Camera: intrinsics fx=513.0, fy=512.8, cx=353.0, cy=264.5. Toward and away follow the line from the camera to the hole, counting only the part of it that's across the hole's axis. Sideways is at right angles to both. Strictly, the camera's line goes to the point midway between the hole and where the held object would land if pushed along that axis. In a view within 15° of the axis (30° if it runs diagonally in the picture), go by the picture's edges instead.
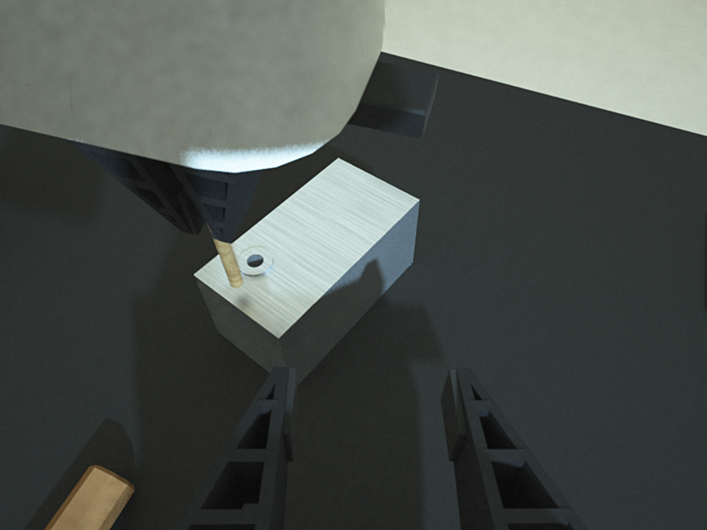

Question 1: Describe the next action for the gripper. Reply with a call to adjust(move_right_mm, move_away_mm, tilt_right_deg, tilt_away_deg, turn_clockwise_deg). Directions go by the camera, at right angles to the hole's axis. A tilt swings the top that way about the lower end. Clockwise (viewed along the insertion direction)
adjust(7.7, 10.2, 0, 5, 0)
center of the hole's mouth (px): x=255, y=260
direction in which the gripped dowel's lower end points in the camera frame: [-0.01, 0.55, 0.84]
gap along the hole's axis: 4.3 mm
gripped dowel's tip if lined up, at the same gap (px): x=252, y=252
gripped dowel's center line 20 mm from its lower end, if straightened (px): x=222, y=240
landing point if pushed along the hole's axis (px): x=239, y=290
